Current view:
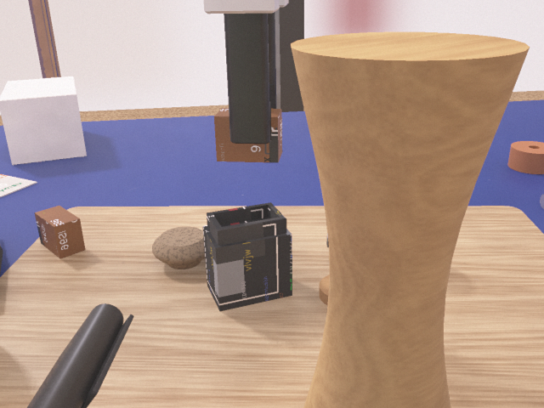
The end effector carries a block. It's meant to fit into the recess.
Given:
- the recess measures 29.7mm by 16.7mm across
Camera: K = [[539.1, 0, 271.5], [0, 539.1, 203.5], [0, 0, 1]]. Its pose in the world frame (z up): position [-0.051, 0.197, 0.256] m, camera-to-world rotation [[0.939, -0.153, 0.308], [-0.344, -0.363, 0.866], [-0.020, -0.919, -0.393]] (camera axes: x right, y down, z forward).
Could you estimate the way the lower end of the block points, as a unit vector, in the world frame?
[0.00, 0.00, -1.00]
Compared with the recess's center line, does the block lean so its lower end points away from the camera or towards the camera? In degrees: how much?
0.0 degrees
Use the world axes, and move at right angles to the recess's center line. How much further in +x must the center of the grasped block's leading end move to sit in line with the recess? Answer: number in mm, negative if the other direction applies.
-3.1
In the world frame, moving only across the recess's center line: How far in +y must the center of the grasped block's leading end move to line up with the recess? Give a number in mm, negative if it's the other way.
+1.2
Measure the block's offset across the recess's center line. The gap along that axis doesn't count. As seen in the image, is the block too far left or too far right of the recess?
Too far right
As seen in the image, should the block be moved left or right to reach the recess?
Left
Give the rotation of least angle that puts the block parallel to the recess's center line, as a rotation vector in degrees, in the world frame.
[0, 0, 0]
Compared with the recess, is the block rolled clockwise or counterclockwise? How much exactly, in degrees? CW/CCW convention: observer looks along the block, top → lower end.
27.6 degrees clockwise
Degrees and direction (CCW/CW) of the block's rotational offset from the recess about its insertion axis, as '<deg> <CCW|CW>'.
27.6 CW
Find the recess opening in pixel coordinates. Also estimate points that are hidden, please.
(245, 215)
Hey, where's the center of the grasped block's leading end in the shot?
(250, 156)
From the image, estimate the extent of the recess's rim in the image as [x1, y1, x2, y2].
[212, 204, 279, 226]
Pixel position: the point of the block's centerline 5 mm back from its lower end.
(249, 146)
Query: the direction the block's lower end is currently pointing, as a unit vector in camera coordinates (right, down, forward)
[0.02, 0.92, 0.39]
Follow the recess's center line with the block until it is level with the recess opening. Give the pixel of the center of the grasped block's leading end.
(252, 215)
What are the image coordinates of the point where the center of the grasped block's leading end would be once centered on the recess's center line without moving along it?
(243, 156)
